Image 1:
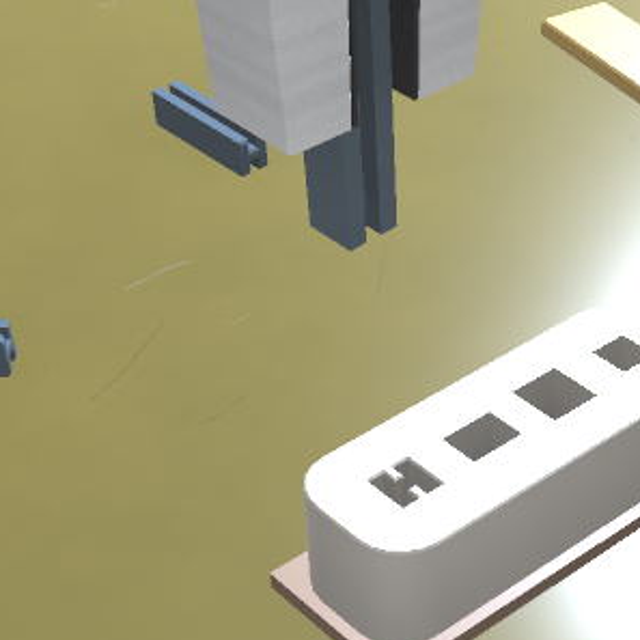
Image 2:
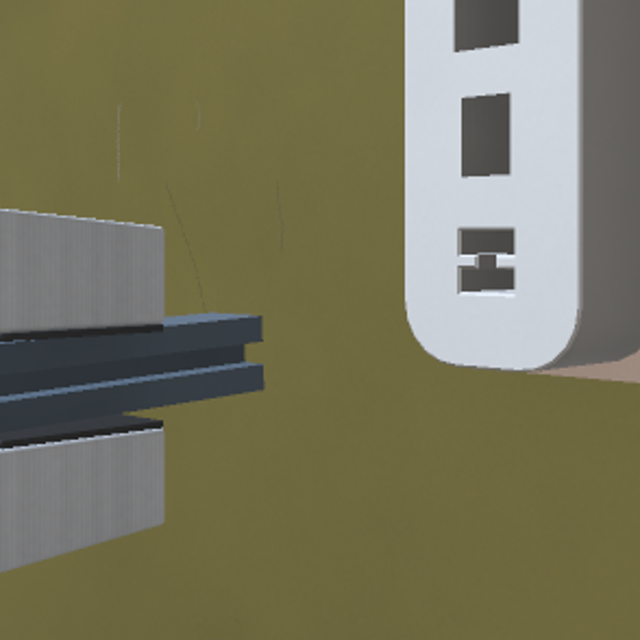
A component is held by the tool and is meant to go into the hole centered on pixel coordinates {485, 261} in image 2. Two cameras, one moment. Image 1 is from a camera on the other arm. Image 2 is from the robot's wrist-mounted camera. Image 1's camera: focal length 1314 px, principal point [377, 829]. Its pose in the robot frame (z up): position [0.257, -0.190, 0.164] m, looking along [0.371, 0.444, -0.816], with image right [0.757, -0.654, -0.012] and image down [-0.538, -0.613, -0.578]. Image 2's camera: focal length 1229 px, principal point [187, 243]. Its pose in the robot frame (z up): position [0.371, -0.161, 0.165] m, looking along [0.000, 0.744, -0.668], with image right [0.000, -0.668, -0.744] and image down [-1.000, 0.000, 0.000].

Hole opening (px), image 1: [405, 481]
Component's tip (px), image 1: [353, 230]
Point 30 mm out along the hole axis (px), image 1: [406, 313]
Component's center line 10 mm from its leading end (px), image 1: [348, 153]
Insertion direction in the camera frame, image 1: [0.01, 0.58, 0.82]
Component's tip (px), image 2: [241, 349]
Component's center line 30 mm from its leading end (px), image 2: [9, 380]
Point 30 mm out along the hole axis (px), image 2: [338, 264]
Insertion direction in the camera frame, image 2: [0.74, 0.00, 0.67]
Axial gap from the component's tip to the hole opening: 46 mm
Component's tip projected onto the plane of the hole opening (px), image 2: [485, 330]
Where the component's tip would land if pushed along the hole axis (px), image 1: [361, 507]
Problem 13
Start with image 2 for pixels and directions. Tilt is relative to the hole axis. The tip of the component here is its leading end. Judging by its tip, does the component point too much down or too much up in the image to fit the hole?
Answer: up
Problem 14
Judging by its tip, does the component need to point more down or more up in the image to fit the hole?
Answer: down
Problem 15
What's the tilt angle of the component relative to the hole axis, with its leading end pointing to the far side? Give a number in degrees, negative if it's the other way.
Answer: -1
